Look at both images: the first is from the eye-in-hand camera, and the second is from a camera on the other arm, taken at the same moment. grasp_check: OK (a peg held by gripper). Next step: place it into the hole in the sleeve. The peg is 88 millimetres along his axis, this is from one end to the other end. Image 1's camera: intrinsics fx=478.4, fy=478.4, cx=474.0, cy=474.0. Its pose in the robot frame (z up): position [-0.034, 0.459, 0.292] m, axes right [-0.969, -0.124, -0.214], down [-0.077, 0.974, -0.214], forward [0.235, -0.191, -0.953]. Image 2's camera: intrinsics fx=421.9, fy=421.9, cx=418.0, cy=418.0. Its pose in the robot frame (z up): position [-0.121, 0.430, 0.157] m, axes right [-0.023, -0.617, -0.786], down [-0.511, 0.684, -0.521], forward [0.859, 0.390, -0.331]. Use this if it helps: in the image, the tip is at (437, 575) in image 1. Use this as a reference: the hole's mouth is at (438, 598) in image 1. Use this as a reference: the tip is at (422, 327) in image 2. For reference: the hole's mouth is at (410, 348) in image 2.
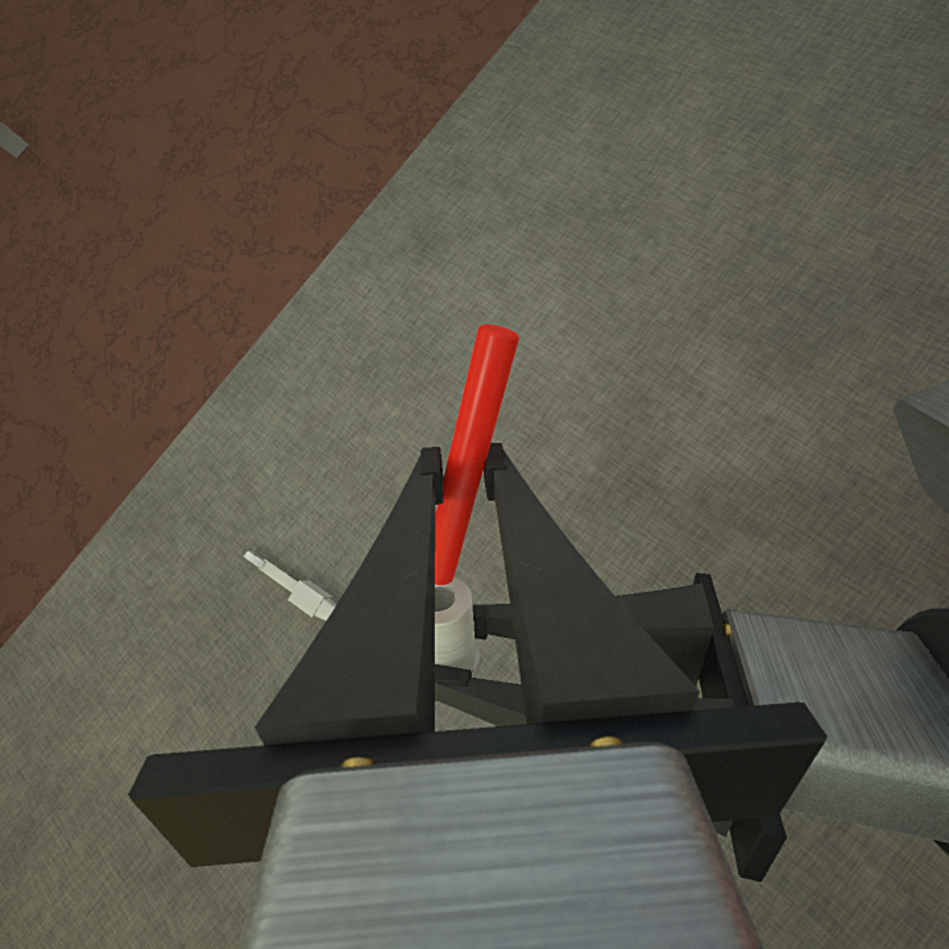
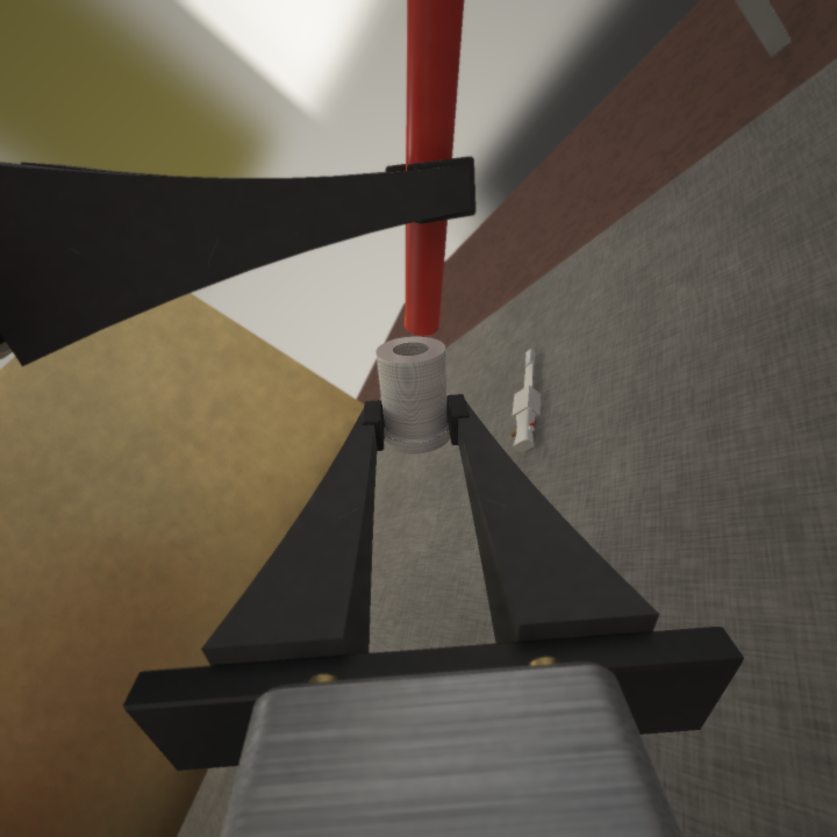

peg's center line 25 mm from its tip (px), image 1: (452, 518)
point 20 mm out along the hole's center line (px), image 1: (433, 554)
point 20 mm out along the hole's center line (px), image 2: (406, 289)
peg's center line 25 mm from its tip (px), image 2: (425, 254)
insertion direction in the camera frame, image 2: [0.06, 0.86, 0.51]
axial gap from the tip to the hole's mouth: 6.8 mm
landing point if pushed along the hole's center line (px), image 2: (423, 346)
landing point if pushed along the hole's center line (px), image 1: (439, 589)
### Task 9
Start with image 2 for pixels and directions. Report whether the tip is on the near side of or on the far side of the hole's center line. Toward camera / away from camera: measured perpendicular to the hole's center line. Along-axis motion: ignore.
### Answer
far side
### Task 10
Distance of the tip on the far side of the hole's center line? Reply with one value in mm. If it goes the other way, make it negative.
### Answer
1.1
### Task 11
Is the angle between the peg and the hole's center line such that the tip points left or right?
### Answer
left
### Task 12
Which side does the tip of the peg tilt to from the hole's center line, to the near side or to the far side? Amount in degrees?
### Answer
15 degrees to the far side
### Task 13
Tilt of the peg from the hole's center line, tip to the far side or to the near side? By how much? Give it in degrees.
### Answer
15 degrees to the far side
